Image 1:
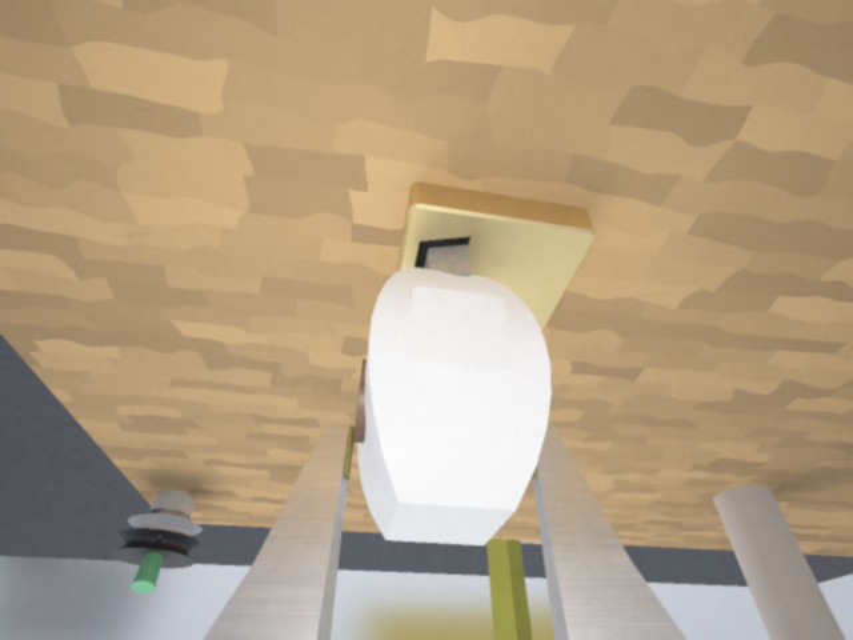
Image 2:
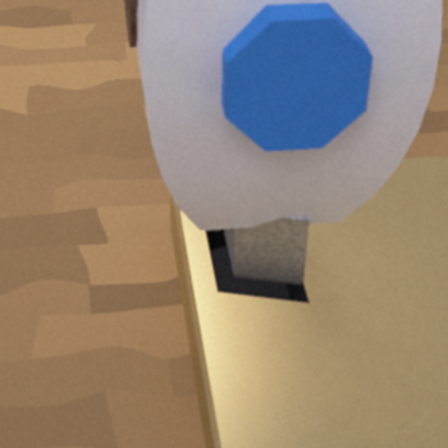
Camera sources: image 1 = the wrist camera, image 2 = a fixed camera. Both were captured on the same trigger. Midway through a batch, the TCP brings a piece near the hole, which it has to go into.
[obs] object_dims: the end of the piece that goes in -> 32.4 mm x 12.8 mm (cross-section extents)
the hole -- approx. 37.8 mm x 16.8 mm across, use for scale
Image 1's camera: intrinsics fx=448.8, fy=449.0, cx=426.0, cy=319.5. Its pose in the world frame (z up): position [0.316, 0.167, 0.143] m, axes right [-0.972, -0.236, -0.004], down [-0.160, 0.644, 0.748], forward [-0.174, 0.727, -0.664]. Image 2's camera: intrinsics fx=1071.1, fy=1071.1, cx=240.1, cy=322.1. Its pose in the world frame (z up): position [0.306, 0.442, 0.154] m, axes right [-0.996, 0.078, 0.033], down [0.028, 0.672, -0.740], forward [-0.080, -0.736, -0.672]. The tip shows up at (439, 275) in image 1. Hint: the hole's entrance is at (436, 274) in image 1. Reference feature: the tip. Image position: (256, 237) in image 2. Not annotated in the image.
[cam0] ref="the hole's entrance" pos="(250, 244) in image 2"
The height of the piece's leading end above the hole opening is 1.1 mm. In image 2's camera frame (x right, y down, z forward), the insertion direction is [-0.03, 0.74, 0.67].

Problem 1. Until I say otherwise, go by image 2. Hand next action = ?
It's lined up and straight, so push it straight in.
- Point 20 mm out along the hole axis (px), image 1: (436, 314)
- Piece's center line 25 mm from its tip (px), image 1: (441, 327)
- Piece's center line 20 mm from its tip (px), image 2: (260, 152)
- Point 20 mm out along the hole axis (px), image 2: (254, 159)
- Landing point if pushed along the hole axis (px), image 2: (256, 241)
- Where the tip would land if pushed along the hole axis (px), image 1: (439, 273)
